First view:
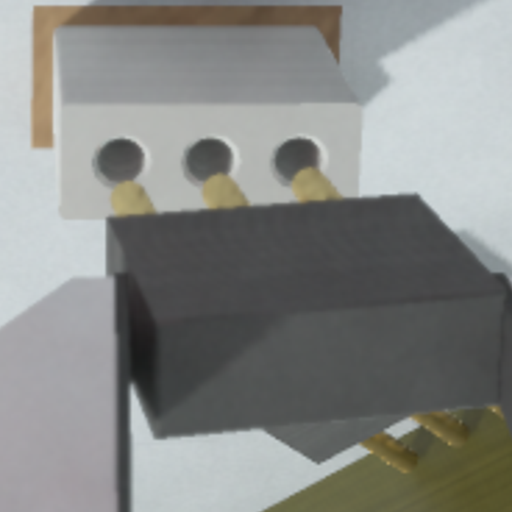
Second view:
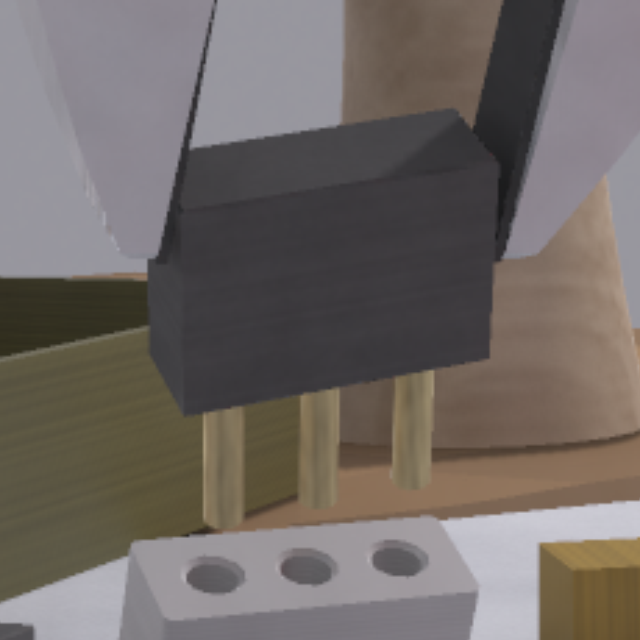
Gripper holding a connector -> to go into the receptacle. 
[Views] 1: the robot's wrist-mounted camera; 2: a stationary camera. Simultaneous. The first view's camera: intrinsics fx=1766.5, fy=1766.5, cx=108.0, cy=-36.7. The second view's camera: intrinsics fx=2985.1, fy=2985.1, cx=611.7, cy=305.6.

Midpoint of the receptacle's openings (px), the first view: (210, 162)
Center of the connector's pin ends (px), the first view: (219, 191)
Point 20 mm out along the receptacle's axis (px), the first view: (239, 258)
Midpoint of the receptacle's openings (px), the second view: (306, 566)
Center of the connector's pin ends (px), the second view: (318, 498)
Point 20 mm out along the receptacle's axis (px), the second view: (340, 358)
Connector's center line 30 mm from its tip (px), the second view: (322, 177)
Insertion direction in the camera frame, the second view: [-0.18, 0.86, 0.48]
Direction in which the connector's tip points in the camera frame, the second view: [-0.07, 0.84, 0.54]
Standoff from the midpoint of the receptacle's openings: 6.8 mm
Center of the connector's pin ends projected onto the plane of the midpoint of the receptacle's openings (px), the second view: (307, 566)
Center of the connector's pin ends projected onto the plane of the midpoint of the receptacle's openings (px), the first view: (210, 161)
